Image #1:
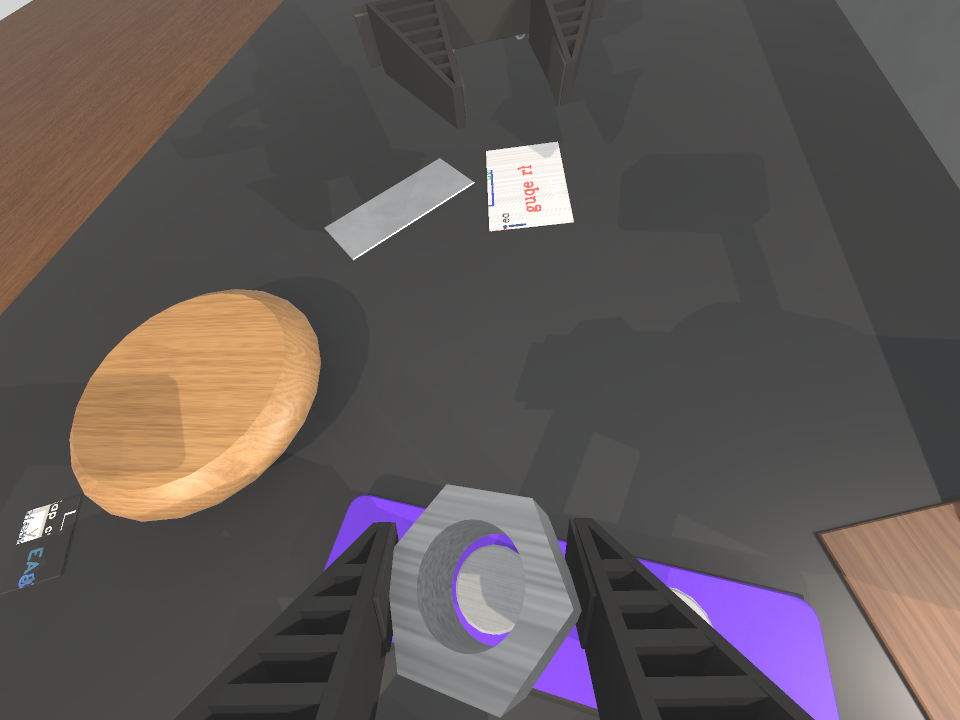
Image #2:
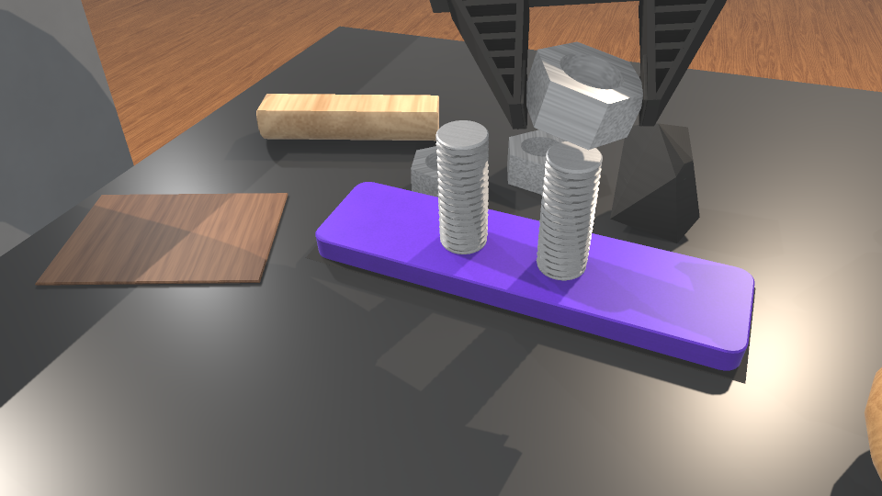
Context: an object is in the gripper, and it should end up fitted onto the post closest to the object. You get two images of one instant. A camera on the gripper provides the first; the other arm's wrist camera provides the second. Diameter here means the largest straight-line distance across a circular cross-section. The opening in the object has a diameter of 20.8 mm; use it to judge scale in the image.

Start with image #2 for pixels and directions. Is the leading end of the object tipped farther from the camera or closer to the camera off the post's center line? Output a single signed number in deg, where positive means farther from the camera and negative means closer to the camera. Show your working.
Leading end at (573, 116)
10 mm back along its center line: (584, 90)
If it were straight, that would be at (576, 88)
The difference has a component of 0.1 px closer to the camera
At about 1.48 px/mm, that's 0.1 / 1.48 = 0.1 mm
Its tail end leans asin(0.1 / 10) = 1° that way, so its leading end points farther from the camera
Answer: +1
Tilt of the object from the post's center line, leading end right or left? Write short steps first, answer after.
Leading end at (573, 116)
10 mm back along its center line: (584, 90)
If it were straight, that would be at (576, 88)
The difference has a component of 7.5 px right
At about 3.19 px/mm, that's 7.5 / 3.19 = 2.4 mm
Its tail end leans asin(2.4 / 10) = 14° that way, so its leading end points left
Answer: Left
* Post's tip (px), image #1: (493, 587)
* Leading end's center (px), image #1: (496, 586)
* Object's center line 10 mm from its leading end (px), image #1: (481, 583)
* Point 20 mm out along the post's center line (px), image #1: (486, 583)
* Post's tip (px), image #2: (574, 155)
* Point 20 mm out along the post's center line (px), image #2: (580, 102)
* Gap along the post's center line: 14.7 mm
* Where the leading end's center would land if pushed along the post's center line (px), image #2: (569, 154)
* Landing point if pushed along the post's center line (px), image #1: (500, 588)
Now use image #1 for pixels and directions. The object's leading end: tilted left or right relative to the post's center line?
Right
